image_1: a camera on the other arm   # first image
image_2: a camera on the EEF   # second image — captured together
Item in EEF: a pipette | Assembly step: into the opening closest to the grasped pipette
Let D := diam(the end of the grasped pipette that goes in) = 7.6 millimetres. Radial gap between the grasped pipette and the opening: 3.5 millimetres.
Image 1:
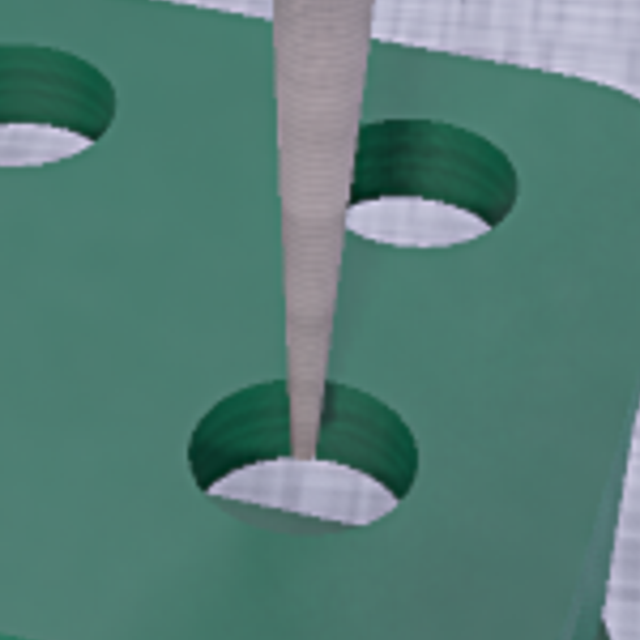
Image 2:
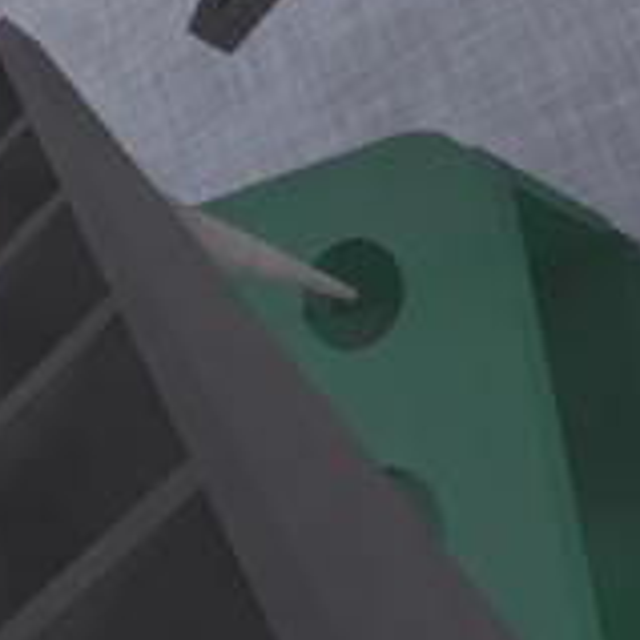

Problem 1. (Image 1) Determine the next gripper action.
It's lined up and straight, so guide it straight in.
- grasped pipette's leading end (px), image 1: (303, 453)
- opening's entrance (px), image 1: (303, 454)
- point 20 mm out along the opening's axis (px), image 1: (314, 198)
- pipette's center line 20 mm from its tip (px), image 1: (314, 196)
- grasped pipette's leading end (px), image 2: (351, 294)
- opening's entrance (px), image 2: (351, 294)
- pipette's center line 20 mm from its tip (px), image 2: (264, 262)
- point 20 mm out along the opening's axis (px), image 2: (265, 262)
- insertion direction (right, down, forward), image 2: [0.67, 0.23, 0.70]
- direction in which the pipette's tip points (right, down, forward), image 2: [0.67, 0.23, 0.70]
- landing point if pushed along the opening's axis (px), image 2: (351, 294)
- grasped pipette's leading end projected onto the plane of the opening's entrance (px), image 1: (303, 454)
